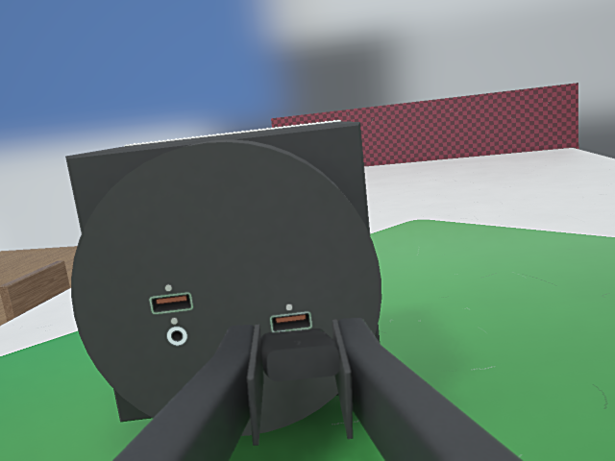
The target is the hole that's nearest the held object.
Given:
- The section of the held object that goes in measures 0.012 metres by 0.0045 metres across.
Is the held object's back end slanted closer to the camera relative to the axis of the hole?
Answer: yes
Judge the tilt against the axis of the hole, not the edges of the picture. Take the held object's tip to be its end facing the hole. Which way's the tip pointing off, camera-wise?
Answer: Away from the camera.
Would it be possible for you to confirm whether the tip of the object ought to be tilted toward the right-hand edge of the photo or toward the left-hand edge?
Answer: It ought to be tilted toward the right-hand edge.
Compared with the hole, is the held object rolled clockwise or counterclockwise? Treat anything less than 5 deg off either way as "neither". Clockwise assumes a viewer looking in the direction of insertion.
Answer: neither
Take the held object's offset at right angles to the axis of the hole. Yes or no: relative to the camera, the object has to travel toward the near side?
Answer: Yes
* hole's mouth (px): (291, 322)
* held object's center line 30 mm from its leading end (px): (299, 355)
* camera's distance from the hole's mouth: 17.3 cm
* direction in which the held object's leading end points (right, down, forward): [-0.11, 0.07, 0.99]
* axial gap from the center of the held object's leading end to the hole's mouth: 11 mm
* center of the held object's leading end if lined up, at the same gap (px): (291, 335)
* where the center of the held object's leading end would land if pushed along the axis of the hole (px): (289, 324)
